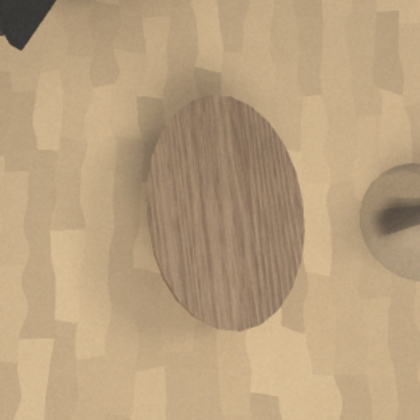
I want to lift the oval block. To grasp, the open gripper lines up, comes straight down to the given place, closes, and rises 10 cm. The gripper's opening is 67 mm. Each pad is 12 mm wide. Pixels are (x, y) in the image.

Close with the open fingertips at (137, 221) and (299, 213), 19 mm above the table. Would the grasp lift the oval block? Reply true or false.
true
